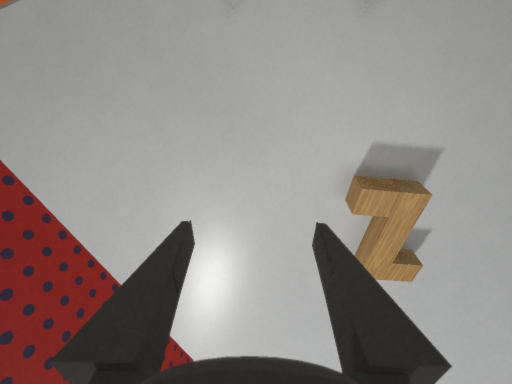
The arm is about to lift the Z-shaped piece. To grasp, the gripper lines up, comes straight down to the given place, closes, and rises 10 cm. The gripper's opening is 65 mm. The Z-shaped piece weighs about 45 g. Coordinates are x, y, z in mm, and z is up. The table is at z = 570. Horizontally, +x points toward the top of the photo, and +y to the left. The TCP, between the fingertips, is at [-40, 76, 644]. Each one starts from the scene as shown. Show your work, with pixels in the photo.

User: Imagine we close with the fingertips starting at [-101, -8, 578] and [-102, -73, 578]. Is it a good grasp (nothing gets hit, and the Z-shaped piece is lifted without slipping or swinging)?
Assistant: Open fingertips: [348, 233] and [421, 234]
Their height above the table: 8 mm
Way in: clear.
The fingers overlap it by 11 mm from their tips.
Width at the pads: 24 mm
Once gripped, the pads press on it head-on.
Weight: about 45 g
Center of mass: [385, 234], 1 mm horizontally from the middle of where it's gripped
The pads can hold that.
Answer: Yes

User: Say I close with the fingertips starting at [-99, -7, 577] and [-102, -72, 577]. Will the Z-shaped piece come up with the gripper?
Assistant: Open fingertips: [347, 231] and [419, 233]
Their height above the table: 7 mm
Way in: clear.
The fingers overlap it by 12 mm from their tips.
Width at the pads: 24 mm
Once gripped, the pads press on it head-on.
Weight: about 45 g
Center of mass: [385, 234], 1 mm horizontally from the middle of where it's gripped
The pads can hold that.
Answer: Yes

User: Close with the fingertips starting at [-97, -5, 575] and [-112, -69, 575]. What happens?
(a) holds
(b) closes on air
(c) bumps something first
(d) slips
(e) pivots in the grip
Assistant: Open fingertips: [345, 227] and [410, 239]
Their height above the table: 5 mm
Way in: clear.
The fingers overlap it by 15 mm from their tips.
Width at the pads: 25 mm
Once gripped, the pads press on it head-on.
Weight: about 45 g
Center of mass: [385, 234], 5 mm horizontally from the middle of where it's gripped
The pads can hold that.
Answer: a

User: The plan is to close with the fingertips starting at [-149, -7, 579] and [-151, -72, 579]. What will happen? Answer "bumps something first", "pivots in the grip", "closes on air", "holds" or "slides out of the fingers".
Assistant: Open fingertips: [337, 269] and [402, 271]
Their height above the table: 9 mm
Way in: a finger hits the Z-shaped piece at [406, 281].
Answer: bumps something first

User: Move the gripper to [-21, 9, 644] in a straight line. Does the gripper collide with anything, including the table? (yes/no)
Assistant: Path of the gripper's tip: [253, 233] to [388, 205]
Height above the table: 74 mm to 74 mm
Nothing is in the way.
Answer: no

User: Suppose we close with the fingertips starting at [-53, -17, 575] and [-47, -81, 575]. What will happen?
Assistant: Open fingertips: [371, 186] and [455, 179]
Their height above the table: 5 mm
Way in: a finger hits the Z-shaped piece at [376, 204].
Answer: A finger hits the Z-shaped piece on the way in.
